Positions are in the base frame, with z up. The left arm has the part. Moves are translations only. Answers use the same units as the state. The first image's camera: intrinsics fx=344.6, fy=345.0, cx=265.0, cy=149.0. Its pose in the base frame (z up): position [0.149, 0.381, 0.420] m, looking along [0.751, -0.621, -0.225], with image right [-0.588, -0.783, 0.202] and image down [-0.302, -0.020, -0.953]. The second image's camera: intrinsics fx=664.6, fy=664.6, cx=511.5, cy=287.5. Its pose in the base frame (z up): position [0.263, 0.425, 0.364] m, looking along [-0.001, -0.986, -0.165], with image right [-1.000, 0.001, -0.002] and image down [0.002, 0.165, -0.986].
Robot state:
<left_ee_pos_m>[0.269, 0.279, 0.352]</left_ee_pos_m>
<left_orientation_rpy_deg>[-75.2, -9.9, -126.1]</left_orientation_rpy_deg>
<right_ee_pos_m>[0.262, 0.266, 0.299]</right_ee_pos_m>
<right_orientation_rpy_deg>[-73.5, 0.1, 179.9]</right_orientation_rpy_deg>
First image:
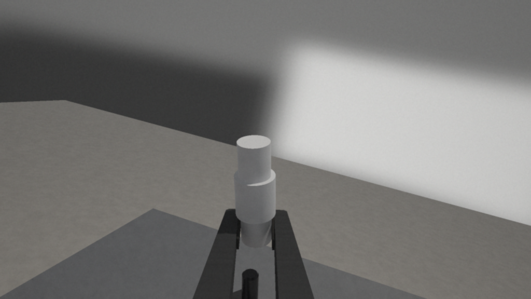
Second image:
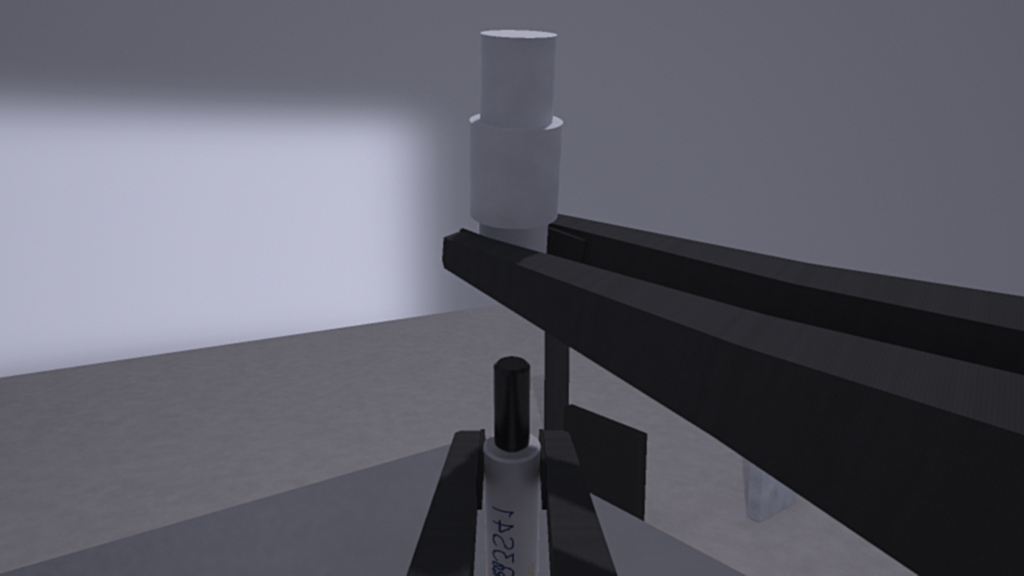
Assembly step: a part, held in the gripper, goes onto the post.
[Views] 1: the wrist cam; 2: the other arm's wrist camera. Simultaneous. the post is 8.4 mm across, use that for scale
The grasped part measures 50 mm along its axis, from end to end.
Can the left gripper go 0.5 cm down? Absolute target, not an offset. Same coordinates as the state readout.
[0.269, 0.279, 0.347]
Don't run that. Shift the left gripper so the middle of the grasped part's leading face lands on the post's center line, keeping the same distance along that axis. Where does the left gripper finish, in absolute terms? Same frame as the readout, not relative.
[0.269, 0.282, 0.351]
